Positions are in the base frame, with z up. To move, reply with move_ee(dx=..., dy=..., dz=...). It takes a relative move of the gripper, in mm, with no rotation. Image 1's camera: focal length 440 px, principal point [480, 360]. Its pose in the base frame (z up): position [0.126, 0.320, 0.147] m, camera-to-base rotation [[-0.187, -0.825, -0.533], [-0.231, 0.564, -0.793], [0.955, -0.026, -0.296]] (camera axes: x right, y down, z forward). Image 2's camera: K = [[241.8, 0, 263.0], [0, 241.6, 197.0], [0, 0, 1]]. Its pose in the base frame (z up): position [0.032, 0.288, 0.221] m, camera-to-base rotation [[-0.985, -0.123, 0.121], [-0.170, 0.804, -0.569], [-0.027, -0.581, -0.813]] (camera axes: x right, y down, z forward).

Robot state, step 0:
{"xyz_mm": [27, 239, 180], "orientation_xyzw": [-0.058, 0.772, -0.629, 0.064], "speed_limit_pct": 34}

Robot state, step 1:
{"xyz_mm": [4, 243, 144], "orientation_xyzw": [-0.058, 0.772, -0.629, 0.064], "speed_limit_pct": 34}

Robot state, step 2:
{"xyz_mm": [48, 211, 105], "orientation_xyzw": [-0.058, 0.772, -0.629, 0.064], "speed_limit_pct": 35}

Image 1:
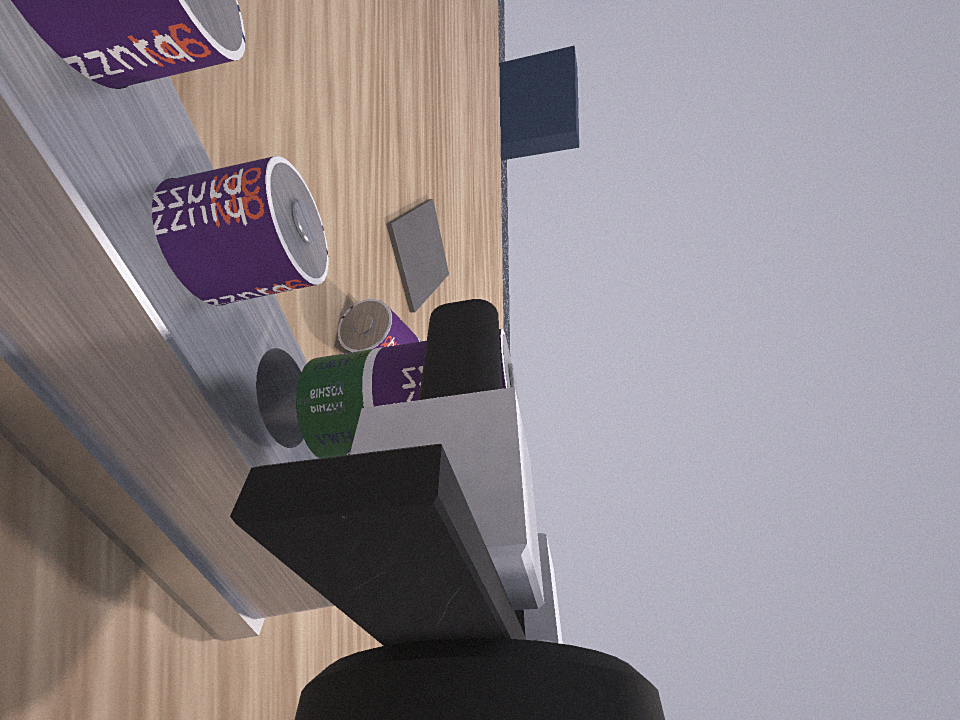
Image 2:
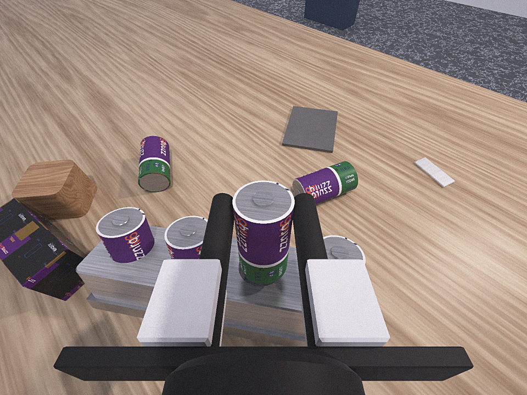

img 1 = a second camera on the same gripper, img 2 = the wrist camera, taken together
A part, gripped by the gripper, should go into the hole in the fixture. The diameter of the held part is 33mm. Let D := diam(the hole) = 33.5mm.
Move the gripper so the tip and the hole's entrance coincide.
move_ee(dx=3, dy=-2, dz=-15)

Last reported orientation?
[-0.058, 0.772, -0.629, 0.064]
